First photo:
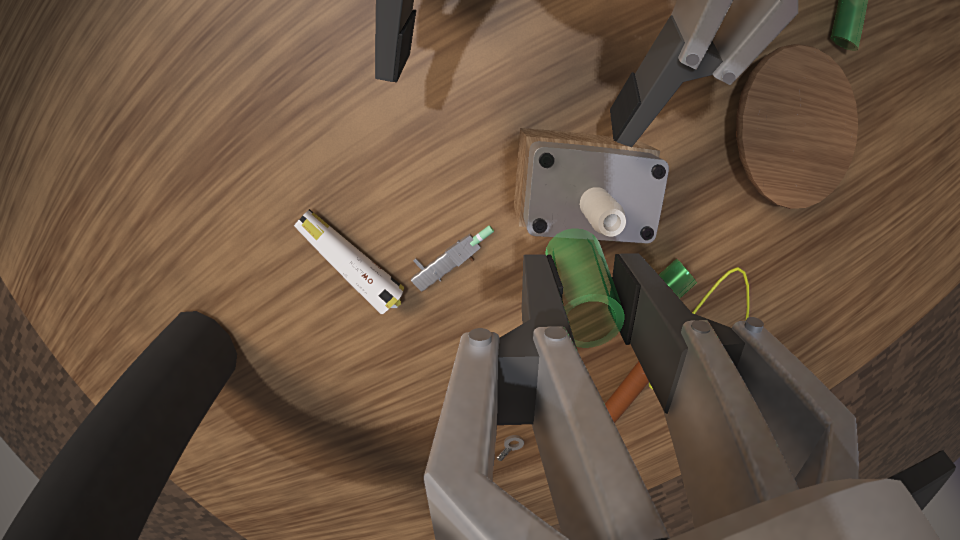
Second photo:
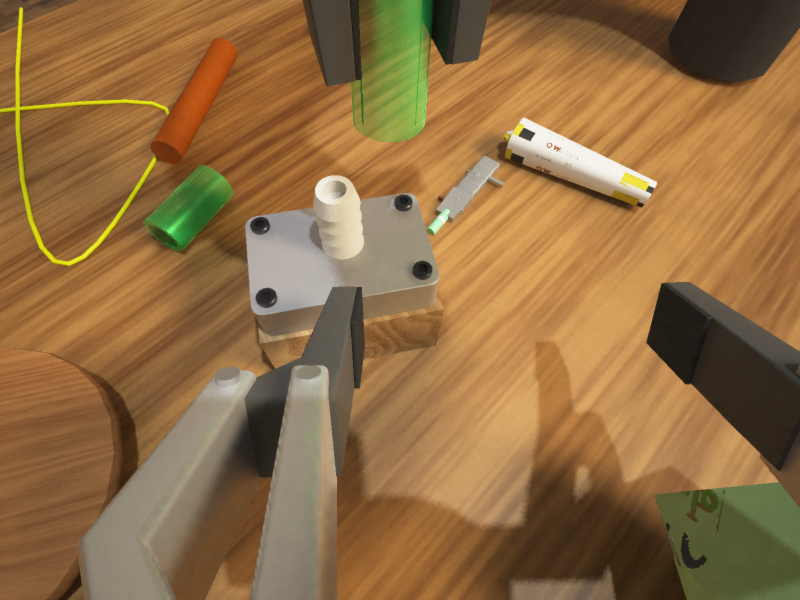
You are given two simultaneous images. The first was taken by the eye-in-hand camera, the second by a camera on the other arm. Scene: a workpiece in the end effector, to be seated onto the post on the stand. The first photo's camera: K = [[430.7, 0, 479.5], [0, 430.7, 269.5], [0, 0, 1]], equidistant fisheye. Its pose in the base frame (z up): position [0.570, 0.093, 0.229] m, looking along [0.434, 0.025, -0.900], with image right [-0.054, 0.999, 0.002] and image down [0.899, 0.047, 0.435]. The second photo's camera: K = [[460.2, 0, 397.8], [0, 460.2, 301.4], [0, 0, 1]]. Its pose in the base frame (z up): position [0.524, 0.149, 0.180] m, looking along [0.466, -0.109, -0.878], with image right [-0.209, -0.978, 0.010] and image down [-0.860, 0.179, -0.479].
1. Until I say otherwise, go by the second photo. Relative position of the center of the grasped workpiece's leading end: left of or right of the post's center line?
Right
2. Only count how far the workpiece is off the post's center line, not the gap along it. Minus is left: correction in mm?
-17.2 mm
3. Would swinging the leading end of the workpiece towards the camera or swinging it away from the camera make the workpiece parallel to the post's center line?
Away
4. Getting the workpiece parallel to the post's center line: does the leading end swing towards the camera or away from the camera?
Away
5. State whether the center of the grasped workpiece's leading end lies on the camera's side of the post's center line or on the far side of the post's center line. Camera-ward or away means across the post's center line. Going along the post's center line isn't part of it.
Far side
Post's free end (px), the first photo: (612, 222)
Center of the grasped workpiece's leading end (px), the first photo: (573, 252)
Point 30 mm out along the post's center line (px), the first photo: (637, 253)
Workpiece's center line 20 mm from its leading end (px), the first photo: (581, 285)
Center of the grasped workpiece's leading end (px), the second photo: (389, 121)
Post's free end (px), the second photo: (334, 189)
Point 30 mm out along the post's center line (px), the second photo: (320, 102)
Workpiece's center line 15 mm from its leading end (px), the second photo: (389, 67)
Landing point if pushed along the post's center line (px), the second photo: (389, 163)
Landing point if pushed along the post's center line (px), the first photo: (565, 236)
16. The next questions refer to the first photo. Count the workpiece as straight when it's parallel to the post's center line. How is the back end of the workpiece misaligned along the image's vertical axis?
Tilted down
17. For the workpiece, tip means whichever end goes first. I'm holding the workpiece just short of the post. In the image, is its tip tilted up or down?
Up
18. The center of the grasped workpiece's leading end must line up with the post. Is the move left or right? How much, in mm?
Right, 18.4 mm
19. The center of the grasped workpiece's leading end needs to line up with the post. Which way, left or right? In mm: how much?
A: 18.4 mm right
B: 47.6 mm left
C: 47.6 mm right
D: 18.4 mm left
A
